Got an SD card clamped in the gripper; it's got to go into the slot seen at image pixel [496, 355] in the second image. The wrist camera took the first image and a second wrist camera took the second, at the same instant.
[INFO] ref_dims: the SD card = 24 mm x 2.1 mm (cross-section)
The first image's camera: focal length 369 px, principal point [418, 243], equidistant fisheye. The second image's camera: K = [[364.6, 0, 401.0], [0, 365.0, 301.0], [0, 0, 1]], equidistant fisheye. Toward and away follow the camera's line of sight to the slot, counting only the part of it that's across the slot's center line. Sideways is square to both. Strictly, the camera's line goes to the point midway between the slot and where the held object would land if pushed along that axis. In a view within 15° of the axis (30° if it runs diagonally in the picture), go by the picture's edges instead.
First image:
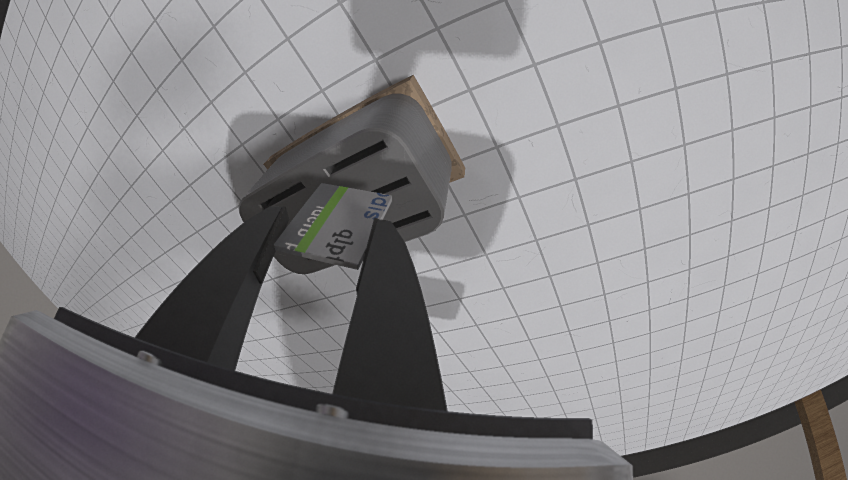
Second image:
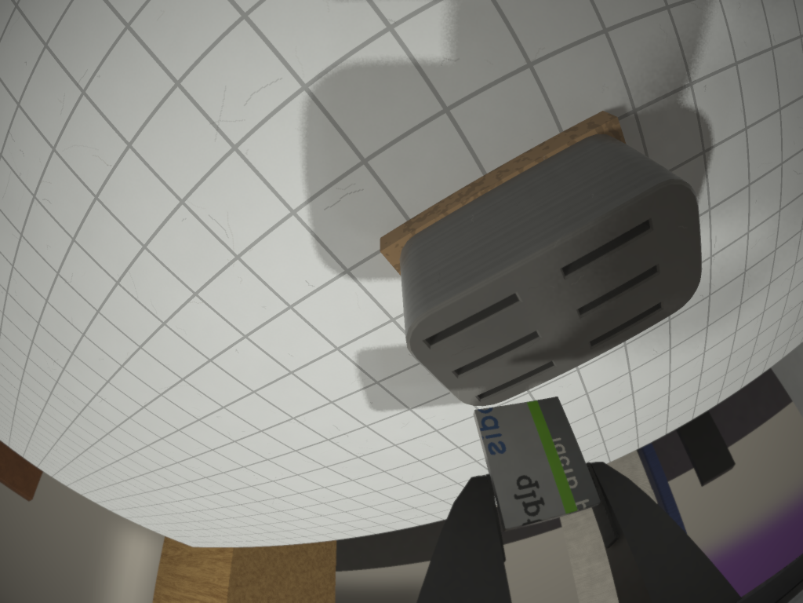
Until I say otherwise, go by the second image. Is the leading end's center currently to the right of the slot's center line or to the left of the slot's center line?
right
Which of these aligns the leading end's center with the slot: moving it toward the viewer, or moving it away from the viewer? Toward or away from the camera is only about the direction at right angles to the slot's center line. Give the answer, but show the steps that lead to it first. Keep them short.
The second image: leading end at [516, 405], slot at [496, 355]
The first image: leading end at [356, 191], slot at [377, 193]
Let g be the gap along the axis, d the offset away from the second image's camera, and s the offset to the right in the second image
s ≈ 1.4 mm
In the second image it looks 14.3 mm out along the axis: 0.78 g + 0.63 d - 0.01 s = 14.3
In the first image it looks 2.2 mm out along the axis: 0.59 g - 0.61 d + 0.52 s = 2.2
Solving: g = 11.4 mm, d = 8.6 mm
So: toward
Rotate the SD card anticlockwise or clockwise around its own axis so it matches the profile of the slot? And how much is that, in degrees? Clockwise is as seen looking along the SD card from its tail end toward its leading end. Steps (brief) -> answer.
Across its leading end, its midline runs from [473, 411] to [556, 398]
Matched to the slot, that would run from [477, 423] to [557, 384]
So it's rolled about 34° clockwise
So: 34° anticlockwise
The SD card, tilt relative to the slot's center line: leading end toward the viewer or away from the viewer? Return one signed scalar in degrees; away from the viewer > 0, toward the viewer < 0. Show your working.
Leading end at [516, 405]
30 mm back along its center line: [552, 510]
If it were straight, that would be at [545, 511]
The difference has a component of 1.1 px away from the viewer
At about 1.0 px/mm, that's 1.1 / 1.0 = 1.1 mm
Its tail end leans asin(1.1 / 30) = 2° that way, so its leading end points toward the viewer
So: -2
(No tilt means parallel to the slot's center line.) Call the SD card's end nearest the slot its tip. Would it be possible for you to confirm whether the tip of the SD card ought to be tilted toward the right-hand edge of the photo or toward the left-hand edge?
It ought to be tilted toward the right-hand edge.
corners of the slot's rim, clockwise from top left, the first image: [348, 201], [405, 177], [409, 184], [352, 207]
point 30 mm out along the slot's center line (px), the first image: [353, 249]
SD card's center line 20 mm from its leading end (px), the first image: [331, 229]
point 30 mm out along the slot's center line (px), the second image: [525, 456]
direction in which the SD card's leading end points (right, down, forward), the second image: [-0.11, -0.64, 0.76]
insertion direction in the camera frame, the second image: [-0.05, -0.64, 0.77]
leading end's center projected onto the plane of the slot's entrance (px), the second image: [507, 372]
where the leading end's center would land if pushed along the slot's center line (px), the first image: [365, 173]
